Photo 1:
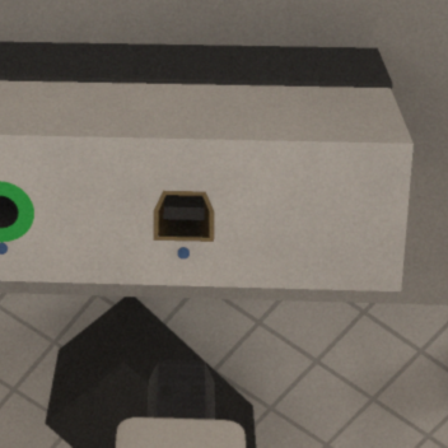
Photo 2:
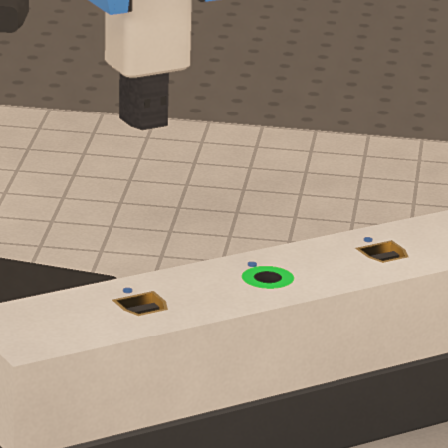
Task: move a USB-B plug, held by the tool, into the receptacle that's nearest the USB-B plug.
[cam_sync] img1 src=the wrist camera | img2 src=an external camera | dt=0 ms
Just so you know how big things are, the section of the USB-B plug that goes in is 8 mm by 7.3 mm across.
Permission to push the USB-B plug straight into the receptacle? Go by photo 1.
Yes. It's lined up and straight, so guide it straight in.
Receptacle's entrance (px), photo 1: [184, 216]
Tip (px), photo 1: [181, 384]
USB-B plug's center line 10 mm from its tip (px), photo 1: [180, 442]
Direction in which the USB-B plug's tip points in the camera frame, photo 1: [0.05, -0.30, 0.95]
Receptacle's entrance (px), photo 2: [143, 303]
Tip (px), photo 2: [146, 122]
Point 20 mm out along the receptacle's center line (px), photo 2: [144, 213]
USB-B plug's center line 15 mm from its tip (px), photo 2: [147, 49]
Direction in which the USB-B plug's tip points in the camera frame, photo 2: [-0.07, 0.89, 0.45]
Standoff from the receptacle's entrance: 39.4 mm
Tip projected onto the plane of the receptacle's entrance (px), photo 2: [143, 304]
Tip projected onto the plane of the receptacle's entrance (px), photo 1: [184, 215]

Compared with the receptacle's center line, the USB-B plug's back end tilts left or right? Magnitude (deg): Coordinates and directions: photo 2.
0°

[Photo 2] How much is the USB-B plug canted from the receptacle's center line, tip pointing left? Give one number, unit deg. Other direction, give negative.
0
